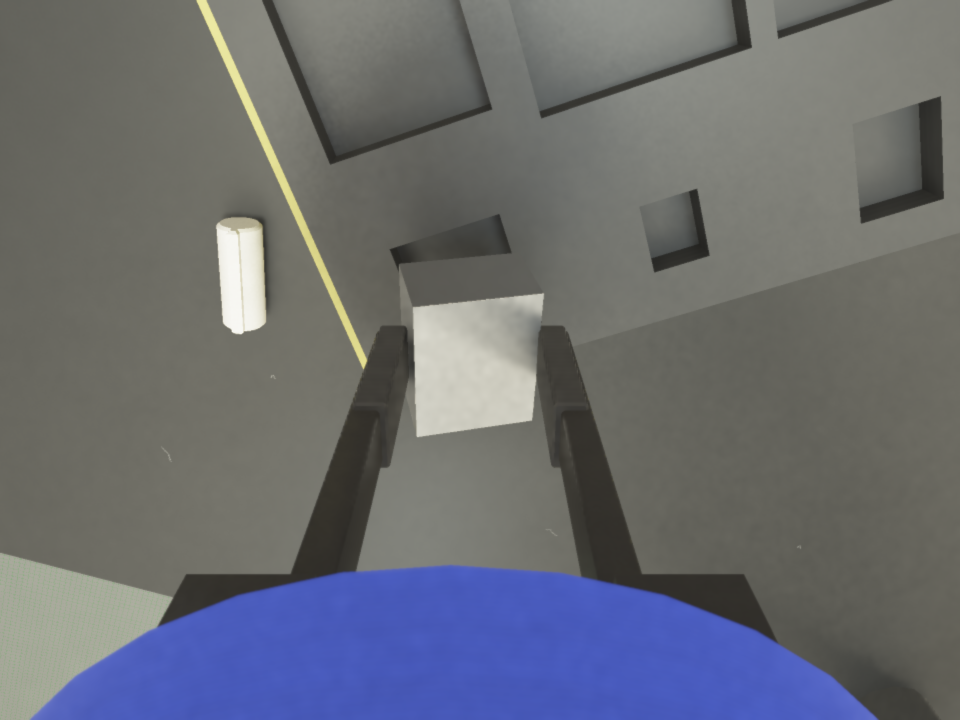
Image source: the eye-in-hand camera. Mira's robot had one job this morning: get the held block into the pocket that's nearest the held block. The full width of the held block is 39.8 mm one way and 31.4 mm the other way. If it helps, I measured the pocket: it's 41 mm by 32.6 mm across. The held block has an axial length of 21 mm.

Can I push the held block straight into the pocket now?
No. Tilt the held block's rear end 13° to the left and 9° nearer to the camera, pivoting on its leading end. Roll it 18° anticlockwise, as seen from its rear end. Move the held block 0.0022 m to the right. Then slide it straight in.
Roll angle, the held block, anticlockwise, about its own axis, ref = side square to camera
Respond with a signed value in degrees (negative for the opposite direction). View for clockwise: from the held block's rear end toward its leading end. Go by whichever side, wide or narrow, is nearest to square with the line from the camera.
-19
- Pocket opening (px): (466,296)
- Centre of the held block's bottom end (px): (459,323)
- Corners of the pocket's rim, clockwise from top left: (389,249), (499,213), (539,339), (437,370)
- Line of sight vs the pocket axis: 22°
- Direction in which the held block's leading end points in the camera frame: [-0.24, -0.58, 0.78]
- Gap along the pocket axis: 0.0189 m
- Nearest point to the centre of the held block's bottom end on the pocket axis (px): (467,322)
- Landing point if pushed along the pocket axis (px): (459,296)
